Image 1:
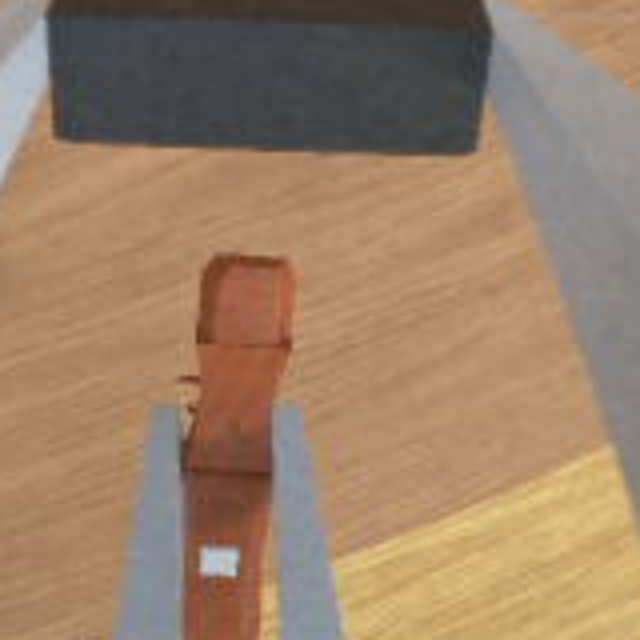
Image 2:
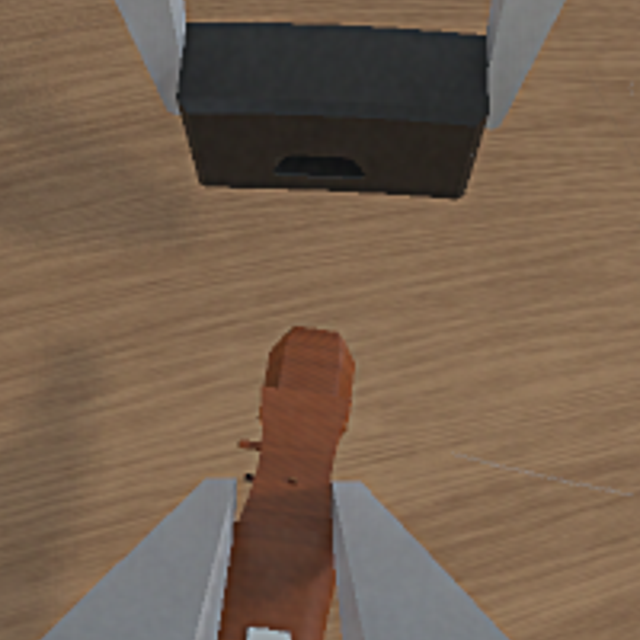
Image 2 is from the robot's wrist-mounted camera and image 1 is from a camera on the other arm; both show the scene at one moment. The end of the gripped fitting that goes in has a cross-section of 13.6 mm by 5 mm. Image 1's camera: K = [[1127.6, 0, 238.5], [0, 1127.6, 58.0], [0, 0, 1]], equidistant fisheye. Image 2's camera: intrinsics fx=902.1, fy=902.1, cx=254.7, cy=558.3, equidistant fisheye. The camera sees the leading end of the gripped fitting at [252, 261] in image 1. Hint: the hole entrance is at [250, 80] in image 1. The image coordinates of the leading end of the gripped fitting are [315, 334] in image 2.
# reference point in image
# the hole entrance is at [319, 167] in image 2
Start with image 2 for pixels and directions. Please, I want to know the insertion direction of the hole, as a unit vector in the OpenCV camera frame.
[0.07, -0.99, 0.09]

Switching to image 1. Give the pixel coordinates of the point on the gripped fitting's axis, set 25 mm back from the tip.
[234, 408]

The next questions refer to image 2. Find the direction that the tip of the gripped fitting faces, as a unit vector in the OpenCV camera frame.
[0.16, -0.94, 0.29]

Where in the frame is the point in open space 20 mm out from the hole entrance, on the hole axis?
[313, 274]

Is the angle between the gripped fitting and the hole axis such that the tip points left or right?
right

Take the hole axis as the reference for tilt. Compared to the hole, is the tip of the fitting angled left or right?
Right.

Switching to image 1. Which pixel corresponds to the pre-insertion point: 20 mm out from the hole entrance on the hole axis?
[247, 211]

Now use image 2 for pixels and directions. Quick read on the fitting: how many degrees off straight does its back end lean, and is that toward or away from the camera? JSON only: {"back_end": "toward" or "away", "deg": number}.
{"back_end": "toward", "deg": 12}

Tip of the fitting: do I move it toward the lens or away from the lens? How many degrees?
Toward the lens, 12°

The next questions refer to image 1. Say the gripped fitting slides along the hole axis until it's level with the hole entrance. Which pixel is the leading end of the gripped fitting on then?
[257, 75]

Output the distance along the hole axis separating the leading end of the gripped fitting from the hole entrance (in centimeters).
2.97

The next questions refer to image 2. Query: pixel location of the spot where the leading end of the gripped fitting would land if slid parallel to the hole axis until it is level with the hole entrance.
[324, 171]
